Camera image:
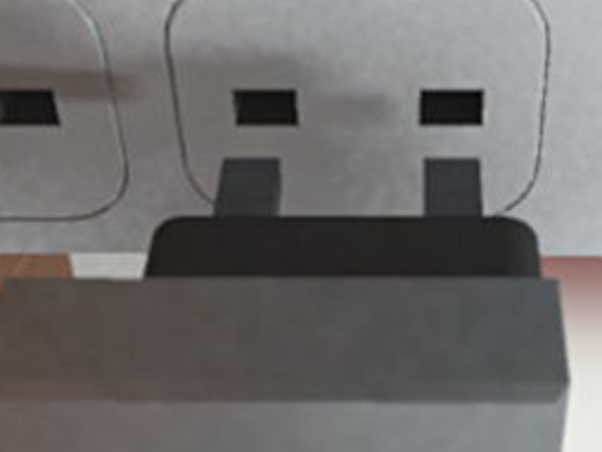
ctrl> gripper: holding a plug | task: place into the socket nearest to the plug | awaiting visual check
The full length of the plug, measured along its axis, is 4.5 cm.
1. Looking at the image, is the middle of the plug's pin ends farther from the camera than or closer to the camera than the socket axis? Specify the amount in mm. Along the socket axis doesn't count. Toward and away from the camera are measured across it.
0.0 mm
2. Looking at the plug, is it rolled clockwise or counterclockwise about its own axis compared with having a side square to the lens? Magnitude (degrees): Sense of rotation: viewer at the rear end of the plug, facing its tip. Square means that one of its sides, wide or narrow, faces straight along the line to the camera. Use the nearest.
5 deg counterclockwise
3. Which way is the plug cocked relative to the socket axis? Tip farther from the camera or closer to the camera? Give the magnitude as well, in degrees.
0 deg
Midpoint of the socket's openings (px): (358, 108)
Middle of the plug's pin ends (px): (352, 169)
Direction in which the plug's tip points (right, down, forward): [0.02, -0.68, 0.73]
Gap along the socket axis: 11.9 mm
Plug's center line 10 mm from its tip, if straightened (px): (347, 226)
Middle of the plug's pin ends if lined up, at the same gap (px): (354, 169)
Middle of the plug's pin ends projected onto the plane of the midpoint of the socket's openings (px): (356, 108)
